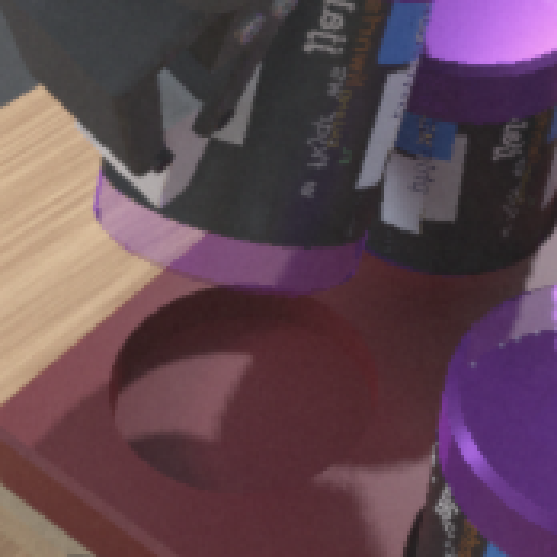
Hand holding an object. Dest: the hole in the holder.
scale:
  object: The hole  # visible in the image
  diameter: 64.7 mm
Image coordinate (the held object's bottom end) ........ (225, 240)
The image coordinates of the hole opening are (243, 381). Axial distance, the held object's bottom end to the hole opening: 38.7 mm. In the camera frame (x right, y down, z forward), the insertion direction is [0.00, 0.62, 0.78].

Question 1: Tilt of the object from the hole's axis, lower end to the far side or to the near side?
near side
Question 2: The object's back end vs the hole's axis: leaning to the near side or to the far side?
far side
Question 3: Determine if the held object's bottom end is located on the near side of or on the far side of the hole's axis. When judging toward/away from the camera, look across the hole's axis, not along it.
far side
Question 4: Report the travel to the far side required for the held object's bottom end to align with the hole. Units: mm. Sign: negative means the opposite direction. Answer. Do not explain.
-9
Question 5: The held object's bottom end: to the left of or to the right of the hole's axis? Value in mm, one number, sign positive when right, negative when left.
-3
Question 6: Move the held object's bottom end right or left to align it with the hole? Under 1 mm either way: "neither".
right
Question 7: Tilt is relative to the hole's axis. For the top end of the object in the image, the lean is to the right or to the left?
right
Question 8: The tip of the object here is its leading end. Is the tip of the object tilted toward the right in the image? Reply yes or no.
no
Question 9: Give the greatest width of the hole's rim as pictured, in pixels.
268
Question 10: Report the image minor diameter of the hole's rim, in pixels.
209
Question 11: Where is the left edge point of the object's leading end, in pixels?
(101, 214)
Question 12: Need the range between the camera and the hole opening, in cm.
28.5 cm
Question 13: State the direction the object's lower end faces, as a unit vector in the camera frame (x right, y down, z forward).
[-0.24, 0.87, 0.44]
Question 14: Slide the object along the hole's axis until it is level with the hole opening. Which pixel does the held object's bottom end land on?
(231, 354)
